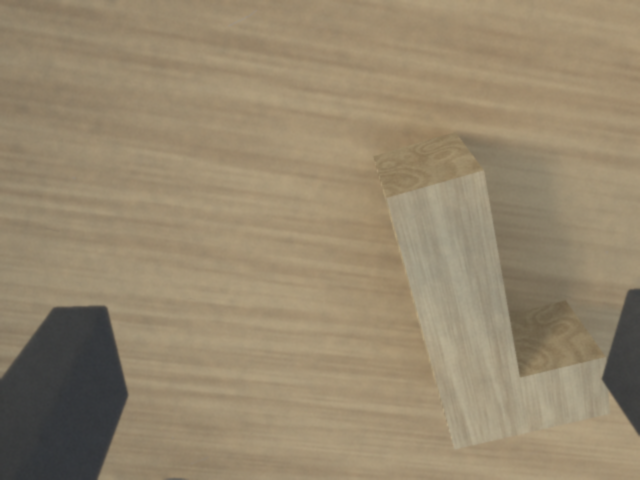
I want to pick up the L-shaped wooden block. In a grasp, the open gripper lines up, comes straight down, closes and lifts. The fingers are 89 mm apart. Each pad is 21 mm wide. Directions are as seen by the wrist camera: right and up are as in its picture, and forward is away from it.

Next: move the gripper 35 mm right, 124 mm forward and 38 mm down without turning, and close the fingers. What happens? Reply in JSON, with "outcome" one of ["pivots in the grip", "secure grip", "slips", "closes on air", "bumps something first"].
{"outcome": "bumps something first"}

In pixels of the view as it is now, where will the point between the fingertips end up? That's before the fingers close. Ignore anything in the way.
(430, 383)

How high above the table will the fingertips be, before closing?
10 mm

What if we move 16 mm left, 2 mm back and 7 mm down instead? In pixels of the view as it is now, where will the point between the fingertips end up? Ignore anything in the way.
(277, 387)

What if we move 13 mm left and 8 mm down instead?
(293, 387)
